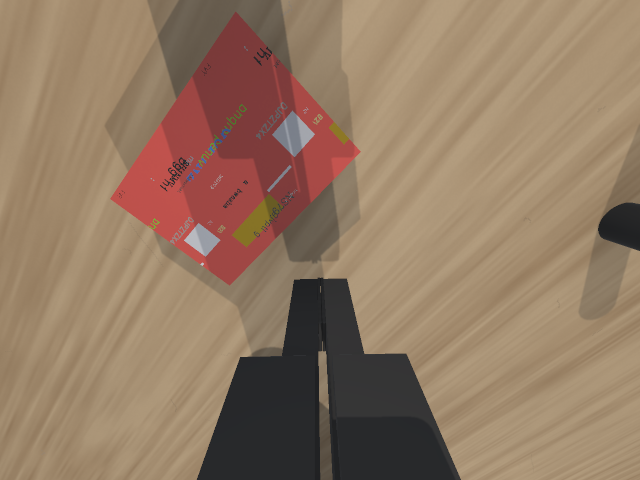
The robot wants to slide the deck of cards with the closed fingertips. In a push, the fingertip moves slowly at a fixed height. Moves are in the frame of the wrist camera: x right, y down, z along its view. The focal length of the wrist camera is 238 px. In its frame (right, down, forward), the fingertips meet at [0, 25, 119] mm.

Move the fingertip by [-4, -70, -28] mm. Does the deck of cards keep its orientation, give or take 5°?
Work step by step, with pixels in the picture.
The push goes from [320, 289] to [310, 122].
In the picture, it goes mostly up.
The center of mass is at [238, 173].
The push's line passes right of the center of mass.
Pushing up, right of the center of mass, turns it counterclockwise.
Answer: No.

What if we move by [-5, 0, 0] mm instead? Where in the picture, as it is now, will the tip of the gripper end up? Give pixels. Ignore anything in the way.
[310, 289]

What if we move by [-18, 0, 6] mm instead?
[285, 287]

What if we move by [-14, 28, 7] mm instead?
[294, 340]

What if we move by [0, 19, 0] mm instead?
[320, 328]

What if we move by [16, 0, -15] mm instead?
[358, 297]

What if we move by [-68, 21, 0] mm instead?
[185, 330]
